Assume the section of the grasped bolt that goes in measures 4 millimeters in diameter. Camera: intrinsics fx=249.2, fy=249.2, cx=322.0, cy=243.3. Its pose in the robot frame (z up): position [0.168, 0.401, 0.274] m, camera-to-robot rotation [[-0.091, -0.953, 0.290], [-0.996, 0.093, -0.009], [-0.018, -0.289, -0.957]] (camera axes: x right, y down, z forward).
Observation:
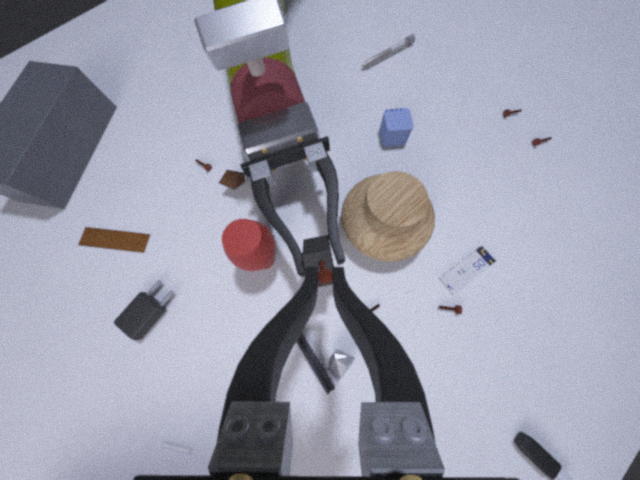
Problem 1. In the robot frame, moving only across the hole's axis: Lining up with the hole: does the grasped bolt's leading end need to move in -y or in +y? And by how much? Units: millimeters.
0.2 mm +y
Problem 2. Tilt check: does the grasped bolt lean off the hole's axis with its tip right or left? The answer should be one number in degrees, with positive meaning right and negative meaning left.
-4
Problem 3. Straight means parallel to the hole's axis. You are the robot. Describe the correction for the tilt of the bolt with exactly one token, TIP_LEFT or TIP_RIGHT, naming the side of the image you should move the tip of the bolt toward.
TIP_RIGHT
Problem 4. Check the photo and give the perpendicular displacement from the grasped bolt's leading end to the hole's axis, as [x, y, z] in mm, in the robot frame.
[-4.6, 0.2, -3.6]
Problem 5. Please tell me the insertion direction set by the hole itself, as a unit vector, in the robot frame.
[0.61, 0.00, -0.79]
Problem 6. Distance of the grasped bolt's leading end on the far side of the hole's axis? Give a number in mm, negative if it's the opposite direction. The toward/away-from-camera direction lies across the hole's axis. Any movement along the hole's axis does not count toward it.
-5.9
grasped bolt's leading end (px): [321, 263]
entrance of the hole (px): [321, 263]
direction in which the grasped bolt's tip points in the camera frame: [-0.12, -0.35, 0.93]
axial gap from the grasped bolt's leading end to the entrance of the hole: 11.9 mm
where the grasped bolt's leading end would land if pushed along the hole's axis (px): [321, 256]
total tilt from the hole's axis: 4 degrees
